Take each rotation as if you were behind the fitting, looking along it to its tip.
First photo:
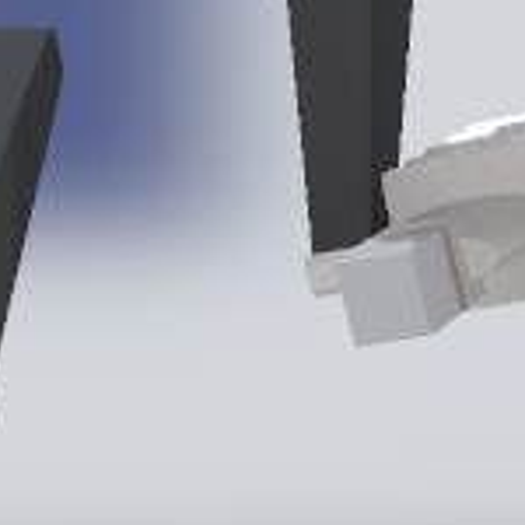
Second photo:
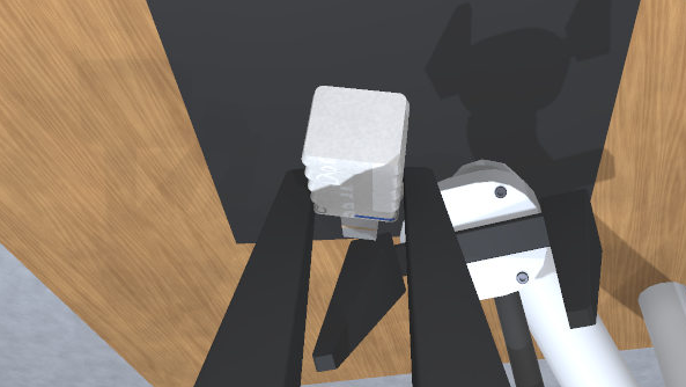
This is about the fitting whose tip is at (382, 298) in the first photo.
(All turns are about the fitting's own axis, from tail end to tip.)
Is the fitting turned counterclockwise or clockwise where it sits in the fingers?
Clockwise

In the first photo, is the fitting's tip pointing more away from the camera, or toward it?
Toward
